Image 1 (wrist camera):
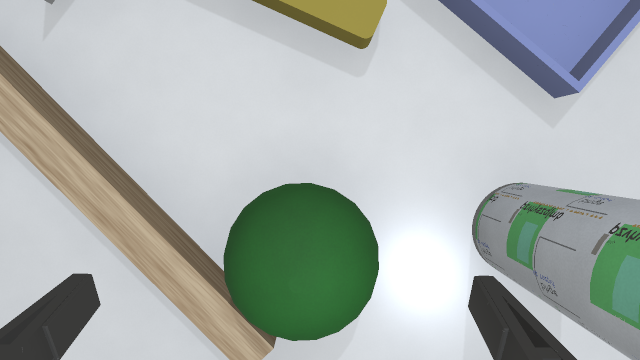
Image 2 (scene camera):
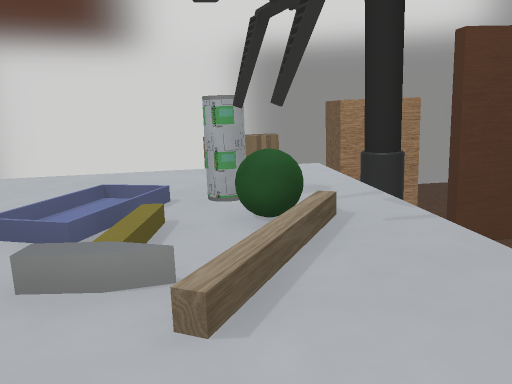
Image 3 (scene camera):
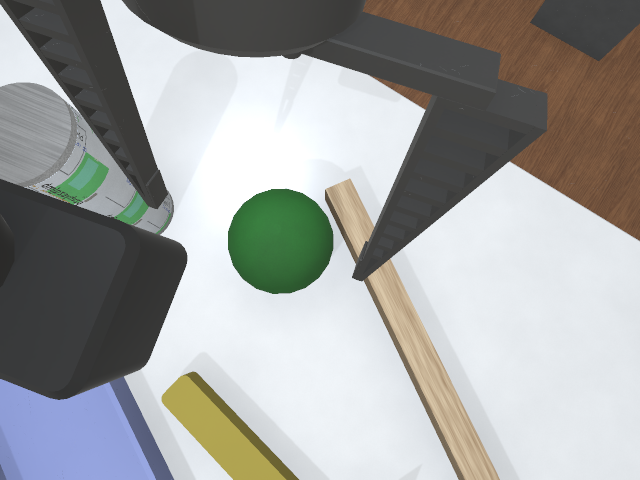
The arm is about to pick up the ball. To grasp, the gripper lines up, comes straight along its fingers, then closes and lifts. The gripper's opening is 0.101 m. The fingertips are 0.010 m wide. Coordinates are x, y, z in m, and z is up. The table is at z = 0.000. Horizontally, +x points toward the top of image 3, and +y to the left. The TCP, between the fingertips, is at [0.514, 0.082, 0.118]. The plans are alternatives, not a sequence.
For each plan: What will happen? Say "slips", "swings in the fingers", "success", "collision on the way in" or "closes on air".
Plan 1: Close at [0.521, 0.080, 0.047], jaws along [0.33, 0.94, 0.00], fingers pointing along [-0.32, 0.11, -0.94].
success
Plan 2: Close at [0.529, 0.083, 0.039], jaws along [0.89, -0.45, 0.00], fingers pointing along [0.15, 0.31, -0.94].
success
